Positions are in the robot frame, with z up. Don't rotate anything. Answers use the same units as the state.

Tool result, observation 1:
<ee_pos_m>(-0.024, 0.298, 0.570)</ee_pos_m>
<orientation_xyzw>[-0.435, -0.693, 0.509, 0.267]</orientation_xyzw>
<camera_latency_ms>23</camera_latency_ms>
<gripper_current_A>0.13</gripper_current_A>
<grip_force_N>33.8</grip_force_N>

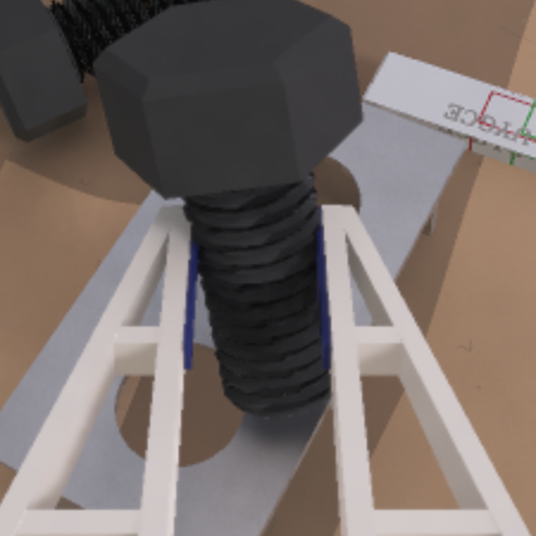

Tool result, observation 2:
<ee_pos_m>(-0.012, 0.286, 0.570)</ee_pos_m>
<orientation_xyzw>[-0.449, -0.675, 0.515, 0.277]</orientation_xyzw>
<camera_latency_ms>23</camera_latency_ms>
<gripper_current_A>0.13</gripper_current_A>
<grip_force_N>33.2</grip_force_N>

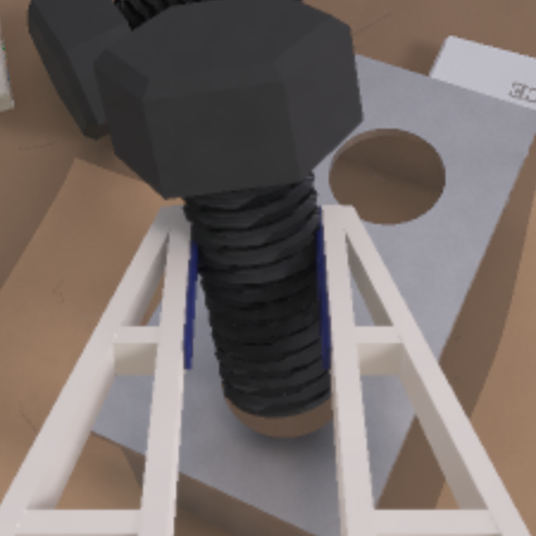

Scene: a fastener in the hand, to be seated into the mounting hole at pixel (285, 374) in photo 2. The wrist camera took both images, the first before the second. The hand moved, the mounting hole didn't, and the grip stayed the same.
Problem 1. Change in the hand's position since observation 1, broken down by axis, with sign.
(0.012, -0.012, 0.000)
